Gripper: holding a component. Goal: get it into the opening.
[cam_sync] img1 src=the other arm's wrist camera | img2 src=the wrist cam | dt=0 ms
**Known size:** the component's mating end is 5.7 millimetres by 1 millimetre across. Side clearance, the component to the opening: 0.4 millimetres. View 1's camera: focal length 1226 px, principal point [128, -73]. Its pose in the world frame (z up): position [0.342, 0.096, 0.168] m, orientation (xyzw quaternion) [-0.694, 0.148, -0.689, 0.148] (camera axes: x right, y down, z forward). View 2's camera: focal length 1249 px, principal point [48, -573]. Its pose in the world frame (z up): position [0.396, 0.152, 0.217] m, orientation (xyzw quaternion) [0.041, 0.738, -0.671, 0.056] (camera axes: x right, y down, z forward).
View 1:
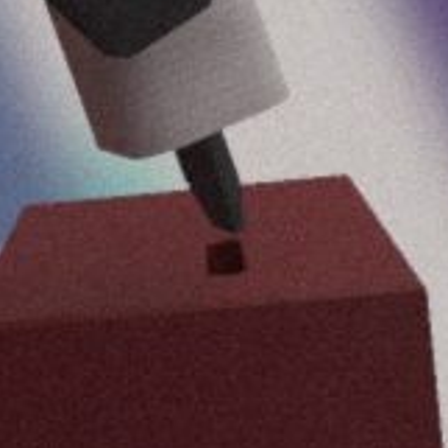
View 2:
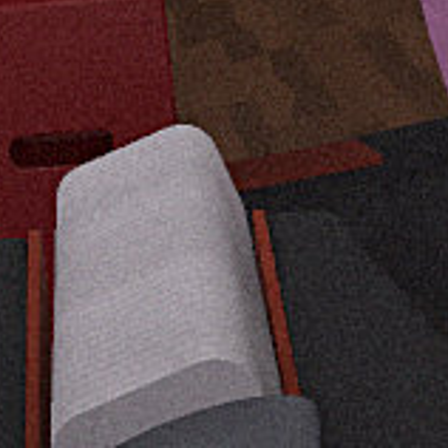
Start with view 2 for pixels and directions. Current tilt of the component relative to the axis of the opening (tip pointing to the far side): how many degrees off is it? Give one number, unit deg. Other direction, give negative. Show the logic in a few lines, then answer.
If it were straight, the component would be seen about 18° from end-on
It's seen about 32° from end-on
Its tail end leans 32 - 18 = 14° to the far side, so its tip points to the near side
Final answer: -14
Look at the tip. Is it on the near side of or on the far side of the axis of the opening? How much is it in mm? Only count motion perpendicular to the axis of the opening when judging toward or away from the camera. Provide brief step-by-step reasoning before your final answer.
View 2: tip at [146, 153], opening at [62, 150]
View 1: tip at [228, 227], opening at [224, 256]
Let g be the gap along the axis, d the offset away from view 2's camera, and s the offset to the right in view 2
s ≈ 5.1 mm
In view 2 it looks -0.6 mm out along the axis: 0.3 g + 0.95 d - 0.09 s = -0.6
In view 1 it looks 1.2 mm out along the axis: 0.96 g + 0.04 d - 0.26 s = 1.2
Solving: g = 2.7 mm, d = -1.0 mm
Final answer: near side, 1.0 mm
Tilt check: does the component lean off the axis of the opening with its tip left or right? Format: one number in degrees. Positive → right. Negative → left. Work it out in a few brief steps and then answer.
Tip at [146, 153]
20 mm back along its center line: [171, 430]
If it were straight, that would be at [154, 311]
The difference has a component of 20.7 px right
At about 22.82 px/mm, that's 20.7 / 22.82 = 0.9 mm
Its tail end leans asin(0.9 / 20) = 3° that way, so its tip points left
Final answer: -3
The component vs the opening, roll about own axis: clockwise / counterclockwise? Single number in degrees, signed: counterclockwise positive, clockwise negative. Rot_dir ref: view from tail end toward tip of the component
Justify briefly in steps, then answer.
Across its tip, its midline runs from [120, 164] to [171, 142]
Matched to the opening, that would run from [117, 156] to [174, 150]
So it's rolled about 19° counterclockwise
Final answer: +19
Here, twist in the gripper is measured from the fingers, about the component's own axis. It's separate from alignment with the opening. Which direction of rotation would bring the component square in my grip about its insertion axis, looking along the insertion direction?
Clockwise
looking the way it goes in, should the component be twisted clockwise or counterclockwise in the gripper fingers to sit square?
clockwise
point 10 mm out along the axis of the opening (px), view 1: [203, 55]
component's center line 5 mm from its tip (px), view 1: [190, 123]
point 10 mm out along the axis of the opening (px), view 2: [53, 214]
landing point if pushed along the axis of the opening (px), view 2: [145, 138]
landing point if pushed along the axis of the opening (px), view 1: [234, 286]
